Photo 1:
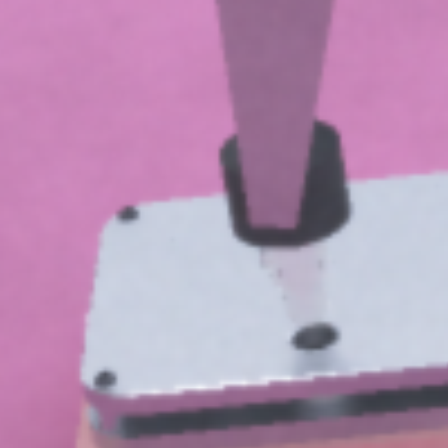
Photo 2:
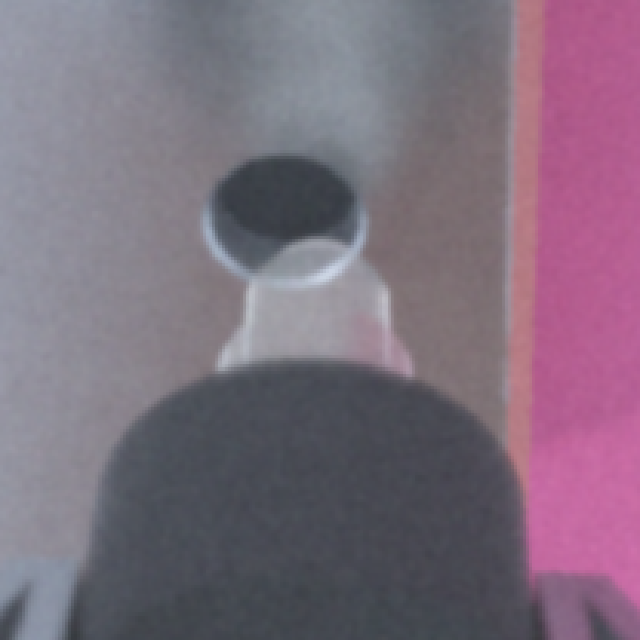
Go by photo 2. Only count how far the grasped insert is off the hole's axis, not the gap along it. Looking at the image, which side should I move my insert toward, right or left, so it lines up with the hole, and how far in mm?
Left, 2.2 mm
